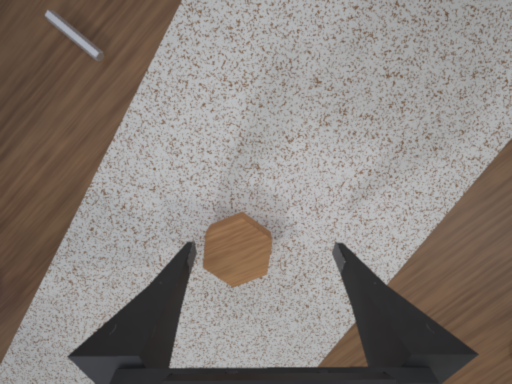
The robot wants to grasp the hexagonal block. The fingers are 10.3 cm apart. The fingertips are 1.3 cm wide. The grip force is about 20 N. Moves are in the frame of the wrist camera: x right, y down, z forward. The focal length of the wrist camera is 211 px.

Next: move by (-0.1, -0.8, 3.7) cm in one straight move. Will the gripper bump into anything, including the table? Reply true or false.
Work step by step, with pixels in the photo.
Path of the gripper's tip: (265, 247) to (262, 228)
Height above the table: 2.2 cm to -1.6 cm
After 2.0 cm, a finger hits the table at (323, 242).
Answer: true

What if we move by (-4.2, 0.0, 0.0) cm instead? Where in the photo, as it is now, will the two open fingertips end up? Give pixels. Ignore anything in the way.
(139, 246) and (277, 247)

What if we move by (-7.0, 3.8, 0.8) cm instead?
(110, 292) and (241, 292)
